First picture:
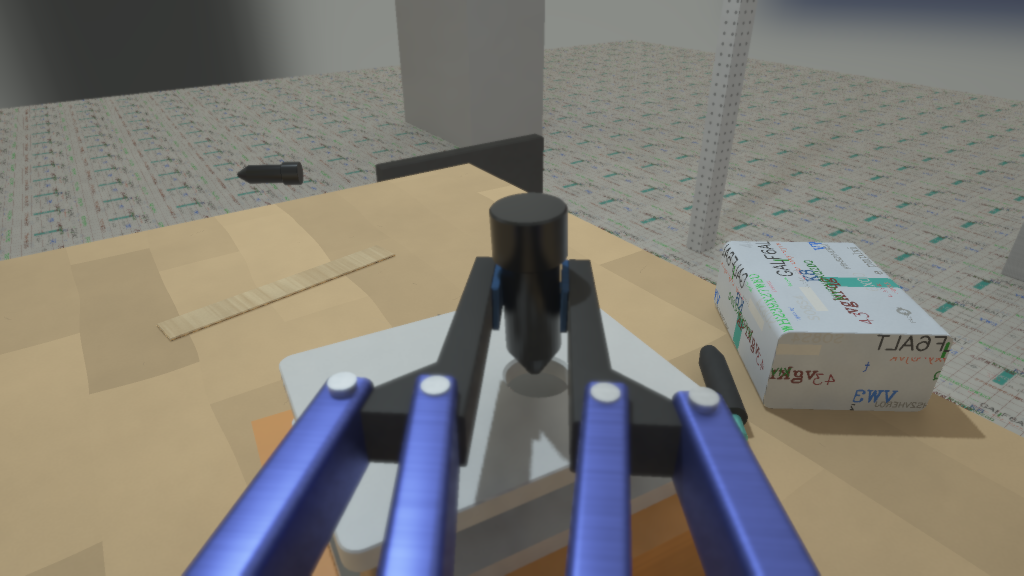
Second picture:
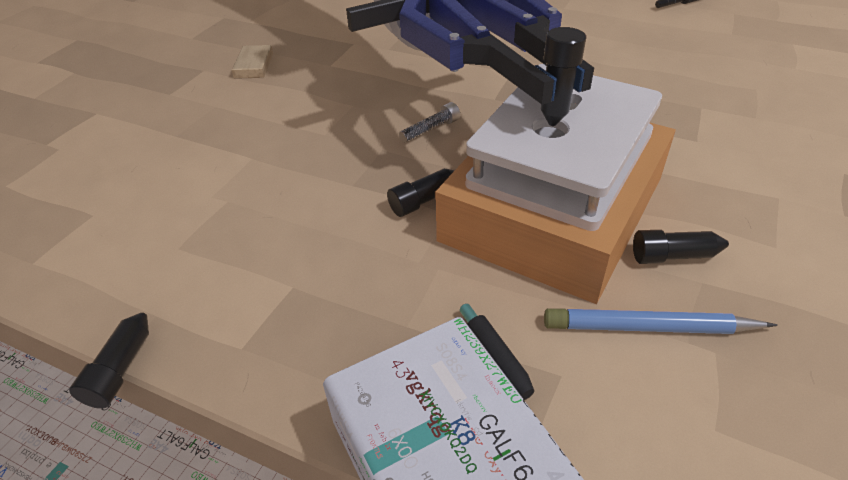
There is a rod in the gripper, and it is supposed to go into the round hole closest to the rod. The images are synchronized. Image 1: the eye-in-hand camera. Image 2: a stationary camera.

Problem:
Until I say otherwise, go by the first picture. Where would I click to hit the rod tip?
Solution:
[534, 370]
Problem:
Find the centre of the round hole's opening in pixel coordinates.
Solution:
[538, 374]
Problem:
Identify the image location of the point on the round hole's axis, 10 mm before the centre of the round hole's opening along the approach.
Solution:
[538, 341]
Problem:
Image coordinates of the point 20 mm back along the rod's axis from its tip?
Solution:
[531, 302]
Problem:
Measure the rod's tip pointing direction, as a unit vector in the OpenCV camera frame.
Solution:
[0.05, 0.86, 0.51]
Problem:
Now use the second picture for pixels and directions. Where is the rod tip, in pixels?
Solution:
[552, 124]
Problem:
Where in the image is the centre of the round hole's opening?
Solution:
[550, 127]
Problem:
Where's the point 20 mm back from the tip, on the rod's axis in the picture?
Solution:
[558, 85]
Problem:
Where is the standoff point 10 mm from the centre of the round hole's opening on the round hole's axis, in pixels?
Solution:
[553, 108]
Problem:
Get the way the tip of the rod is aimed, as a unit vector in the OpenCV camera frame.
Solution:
[0.00, 0.75, 0.66]
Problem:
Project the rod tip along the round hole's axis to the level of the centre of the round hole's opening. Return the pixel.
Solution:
[552, 126]
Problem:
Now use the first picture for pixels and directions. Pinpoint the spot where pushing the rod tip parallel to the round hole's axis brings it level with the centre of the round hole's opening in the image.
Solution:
[534, 374]
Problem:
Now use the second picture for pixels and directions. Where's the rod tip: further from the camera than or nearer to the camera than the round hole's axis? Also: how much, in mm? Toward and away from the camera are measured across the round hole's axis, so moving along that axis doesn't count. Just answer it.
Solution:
further, 0.5 mm
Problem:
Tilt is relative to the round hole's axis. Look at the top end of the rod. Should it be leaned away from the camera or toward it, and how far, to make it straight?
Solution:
Toward the camera, 3.1 degrees
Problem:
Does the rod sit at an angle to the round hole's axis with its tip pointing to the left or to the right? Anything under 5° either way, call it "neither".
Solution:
neither
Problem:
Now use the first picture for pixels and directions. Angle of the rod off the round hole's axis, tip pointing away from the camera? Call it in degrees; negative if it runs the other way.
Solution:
1.7
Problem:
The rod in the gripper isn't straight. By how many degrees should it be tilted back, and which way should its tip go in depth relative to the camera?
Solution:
1.7°, tip toward the camera
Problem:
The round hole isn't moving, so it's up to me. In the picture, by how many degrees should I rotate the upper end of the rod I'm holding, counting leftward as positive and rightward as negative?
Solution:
-2.7°
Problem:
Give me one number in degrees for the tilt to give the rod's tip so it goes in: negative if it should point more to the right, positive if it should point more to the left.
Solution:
+2.7°
